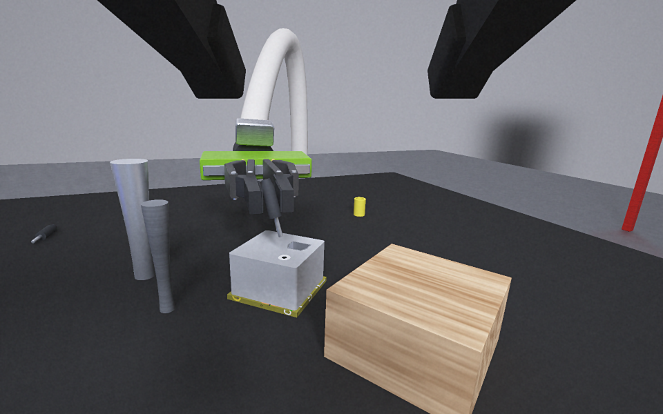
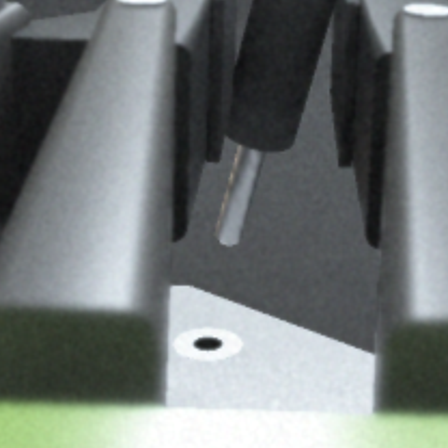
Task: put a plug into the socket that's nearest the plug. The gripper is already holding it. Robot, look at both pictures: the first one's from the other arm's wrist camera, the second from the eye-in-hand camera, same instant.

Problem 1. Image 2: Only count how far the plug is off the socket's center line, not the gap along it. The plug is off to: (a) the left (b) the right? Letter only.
b
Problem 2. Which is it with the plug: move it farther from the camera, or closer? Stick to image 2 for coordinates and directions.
Move it farther from the camera, 3.6 mm.
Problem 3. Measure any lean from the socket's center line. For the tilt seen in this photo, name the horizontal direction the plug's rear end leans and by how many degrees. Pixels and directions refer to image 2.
Right, 12°
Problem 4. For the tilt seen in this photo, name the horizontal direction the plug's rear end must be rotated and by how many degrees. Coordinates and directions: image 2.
Left, 12°
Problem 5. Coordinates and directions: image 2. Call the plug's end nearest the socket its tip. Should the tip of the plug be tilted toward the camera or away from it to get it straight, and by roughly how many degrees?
Toward the camera, 10°
